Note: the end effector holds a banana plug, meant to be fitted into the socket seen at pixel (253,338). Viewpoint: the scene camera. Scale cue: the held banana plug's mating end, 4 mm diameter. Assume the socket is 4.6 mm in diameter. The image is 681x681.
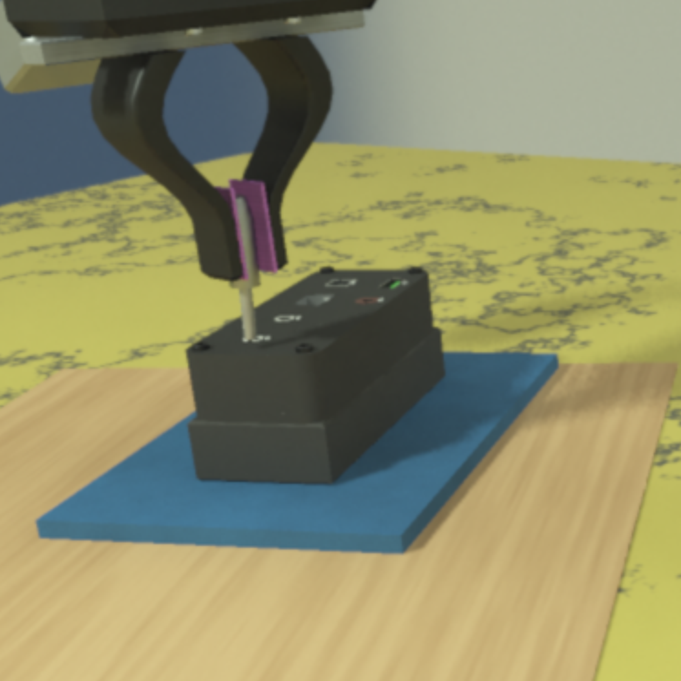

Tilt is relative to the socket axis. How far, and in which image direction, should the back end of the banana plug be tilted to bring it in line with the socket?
2° to the left

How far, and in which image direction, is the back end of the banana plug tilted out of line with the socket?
2° to the right

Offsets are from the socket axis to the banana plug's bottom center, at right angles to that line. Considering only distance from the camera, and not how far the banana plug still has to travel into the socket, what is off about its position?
It is too close to the camera

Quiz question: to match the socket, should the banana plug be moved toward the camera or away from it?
Away from it

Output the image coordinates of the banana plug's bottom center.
[250, 339]

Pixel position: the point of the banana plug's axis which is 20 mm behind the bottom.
[244, 278]

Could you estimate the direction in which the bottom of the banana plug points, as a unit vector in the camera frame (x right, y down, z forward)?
[-0.01, 0.91, 0.41]

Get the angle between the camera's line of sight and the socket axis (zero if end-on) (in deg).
75

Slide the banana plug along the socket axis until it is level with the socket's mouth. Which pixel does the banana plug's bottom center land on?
[252, 349]

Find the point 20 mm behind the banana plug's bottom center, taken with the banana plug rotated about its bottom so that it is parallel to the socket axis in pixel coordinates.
[241, 278]
